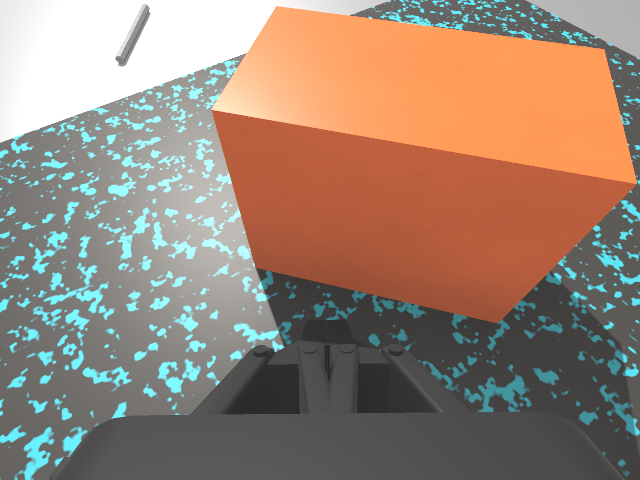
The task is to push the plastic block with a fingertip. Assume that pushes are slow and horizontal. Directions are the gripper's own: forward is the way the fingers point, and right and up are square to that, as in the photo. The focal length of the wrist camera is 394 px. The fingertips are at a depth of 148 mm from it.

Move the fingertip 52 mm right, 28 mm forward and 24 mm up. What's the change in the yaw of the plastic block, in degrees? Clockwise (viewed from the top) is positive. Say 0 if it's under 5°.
-25

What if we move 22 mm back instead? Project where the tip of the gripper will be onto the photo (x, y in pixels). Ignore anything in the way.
(327, 379)

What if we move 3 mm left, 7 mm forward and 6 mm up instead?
(319, 320)

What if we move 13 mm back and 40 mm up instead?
(327, 253)

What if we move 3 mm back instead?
(326, 348)
